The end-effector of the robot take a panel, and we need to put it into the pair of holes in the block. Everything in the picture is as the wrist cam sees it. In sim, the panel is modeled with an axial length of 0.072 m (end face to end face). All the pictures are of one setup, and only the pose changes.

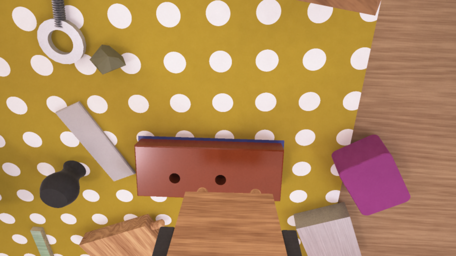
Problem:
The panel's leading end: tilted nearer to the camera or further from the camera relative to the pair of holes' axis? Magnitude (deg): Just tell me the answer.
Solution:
Nearer, 3°
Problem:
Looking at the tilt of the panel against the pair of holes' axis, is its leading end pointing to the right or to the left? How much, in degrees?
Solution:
Left, 2°
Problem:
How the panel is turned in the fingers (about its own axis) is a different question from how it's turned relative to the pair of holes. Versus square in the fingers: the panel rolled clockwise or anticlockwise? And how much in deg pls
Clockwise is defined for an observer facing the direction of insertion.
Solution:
0°
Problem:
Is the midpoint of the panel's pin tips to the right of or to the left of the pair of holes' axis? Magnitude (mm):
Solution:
Right, 19.3 mm
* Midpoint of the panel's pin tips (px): [228, 192]

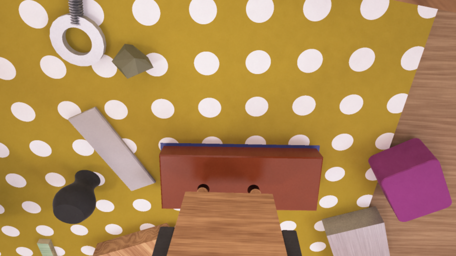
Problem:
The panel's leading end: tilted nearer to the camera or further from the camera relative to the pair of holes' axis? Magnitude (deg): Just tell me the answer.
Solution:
0°
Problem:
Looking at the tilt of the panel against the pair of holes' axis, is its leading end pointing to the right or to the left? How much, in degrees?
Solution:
Right, 1°
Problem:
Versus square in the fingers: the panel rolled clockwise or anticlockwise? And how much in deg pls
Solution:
0°
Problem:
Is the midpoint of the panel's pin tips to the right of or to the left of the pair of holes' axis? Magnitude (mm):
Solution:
Right, 0.2 mm
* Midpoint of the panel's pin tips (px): [228, 192]
